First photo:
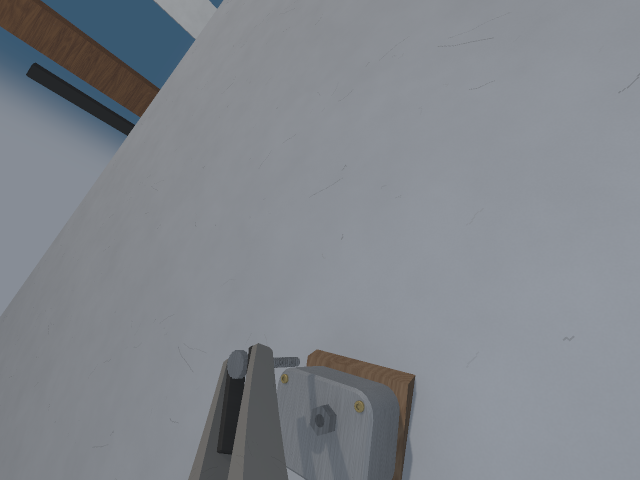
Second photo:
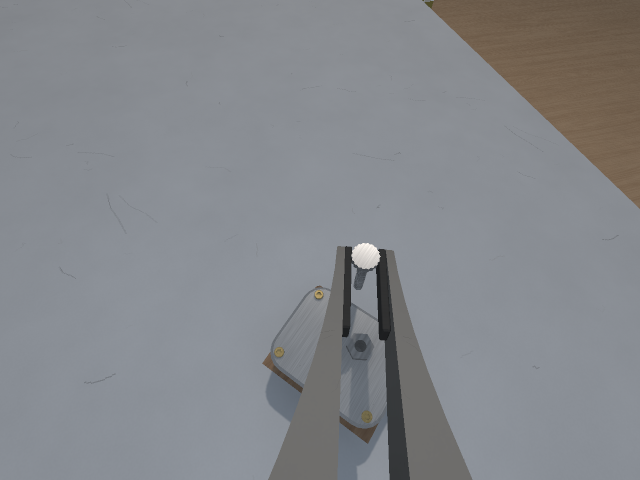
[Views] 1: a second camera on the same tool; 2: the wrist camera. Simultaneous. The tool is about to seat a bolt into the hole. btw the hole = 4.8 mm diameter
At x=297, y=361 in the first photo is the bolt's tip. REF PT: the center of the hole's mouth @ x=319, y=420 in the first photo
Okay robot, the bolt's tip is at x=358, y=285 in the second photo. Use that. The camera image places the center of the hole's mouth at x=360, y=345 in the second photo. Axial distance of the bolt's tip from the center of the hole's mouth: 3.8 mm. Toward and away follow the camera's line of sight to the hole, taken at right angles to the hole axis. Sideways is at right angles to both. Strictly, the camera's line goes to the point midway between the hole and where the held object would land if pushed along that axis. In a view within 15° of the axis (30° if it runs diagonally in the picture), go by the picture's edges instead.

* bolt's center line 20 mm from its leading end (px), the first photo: x=261, y=363
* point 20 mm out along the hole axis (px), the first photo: x=283, y=430
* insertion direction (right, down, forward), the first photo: [0.63, 0.25, 0.73]
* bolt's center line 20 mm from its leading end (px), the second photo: x=362, y=268
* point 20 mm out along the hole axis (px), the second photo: x=365, y=337
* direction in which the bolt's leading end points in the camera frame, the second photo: [0.03, 0.44, 0.90]
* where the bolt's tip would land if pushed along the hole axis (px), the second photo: x=357, y=288
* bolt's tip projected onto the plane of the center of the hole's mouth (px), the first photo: x=302, y=361

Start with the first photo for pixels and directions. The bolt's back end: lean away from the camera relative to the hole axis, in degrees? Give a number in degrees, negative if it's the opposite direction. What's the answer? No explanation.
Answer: 0

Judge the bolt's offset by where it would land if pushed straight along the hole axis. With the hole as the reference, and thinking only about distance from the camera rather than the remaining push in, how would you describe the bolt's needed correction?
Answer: Closer to the camera

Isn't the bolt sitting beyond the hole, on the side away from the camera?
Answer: Yes

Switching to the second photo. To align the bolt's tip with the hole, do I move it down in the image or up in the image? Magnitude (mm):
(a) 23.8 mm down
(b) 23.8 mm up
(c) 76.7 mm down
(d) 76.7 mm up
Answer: a
